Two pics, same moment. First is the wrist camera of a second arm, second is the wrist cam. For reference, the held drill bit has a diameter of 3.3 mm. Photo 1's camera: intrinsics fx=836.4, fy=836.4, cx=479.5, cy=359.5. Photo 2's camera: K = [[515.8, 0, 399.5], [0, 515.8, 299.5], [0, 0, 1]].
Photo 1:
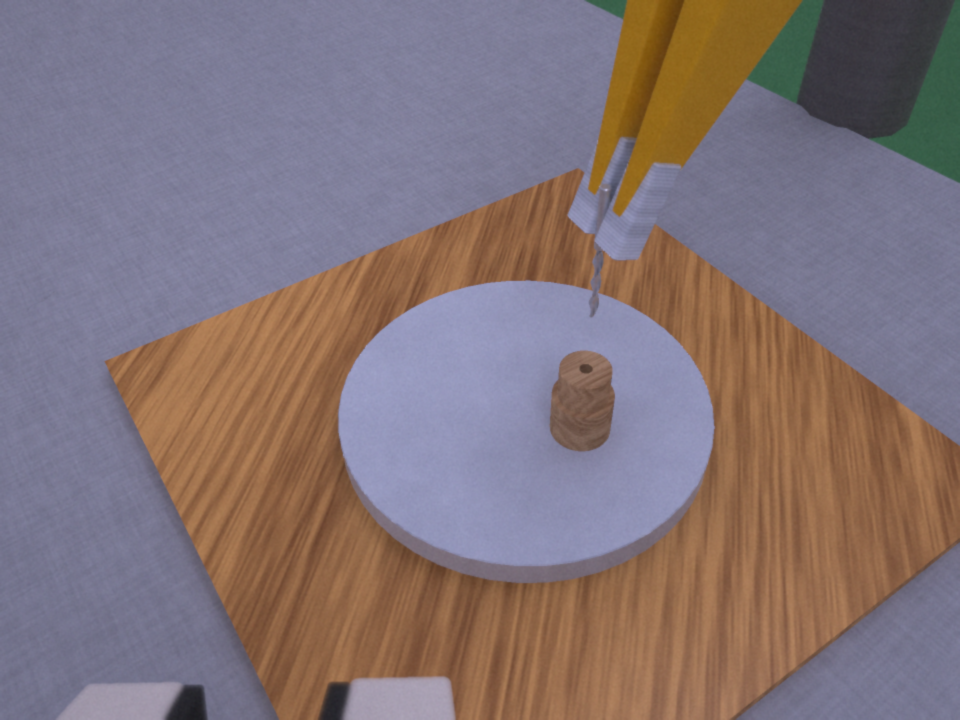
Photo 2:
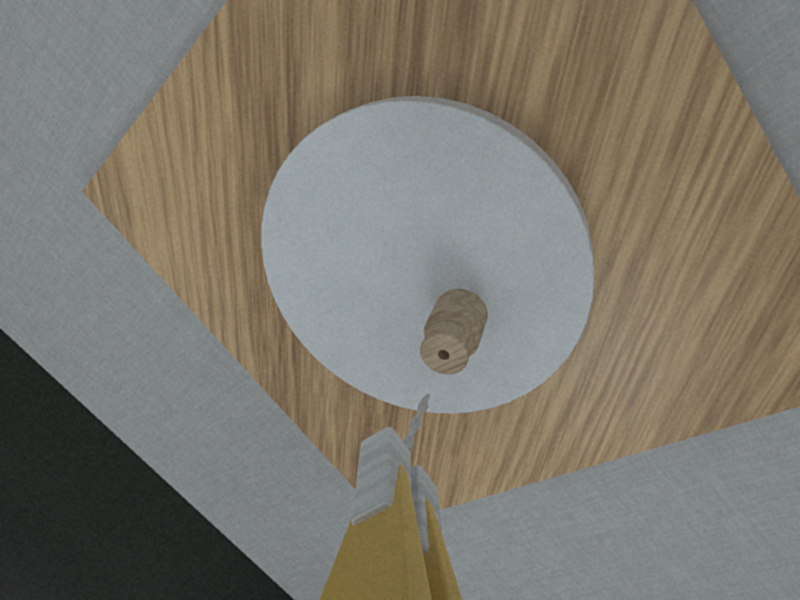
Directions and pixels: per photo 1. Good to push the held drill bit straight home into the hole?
Yes. It's lined up and straight, so push it straight in.
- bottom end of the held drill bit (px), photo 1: (592, 314)
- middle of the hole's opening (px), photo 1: (585, 368)
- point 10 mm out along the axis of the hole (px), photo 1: (588, 347)
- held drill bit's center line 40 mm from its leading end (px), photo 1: (603, 211)
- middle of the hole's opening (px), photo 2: (443, 355)
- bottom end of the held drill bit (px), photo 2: (427, 397)
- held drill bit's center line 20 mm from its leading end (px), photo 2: (409, 440)
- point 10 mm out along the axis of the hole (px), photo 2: (436, 371)
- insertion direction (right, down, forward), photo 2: [0.30, -0.48, 0.83]
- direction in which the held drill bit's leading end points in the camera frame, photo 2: [0.30, -0.48, 0.82]
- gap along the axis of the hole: 24.7 mm
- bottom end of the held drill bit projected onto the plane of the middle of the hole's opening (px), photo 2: (444, 354)
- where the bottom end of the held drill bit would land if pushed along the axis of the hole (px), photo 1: (587, 367)
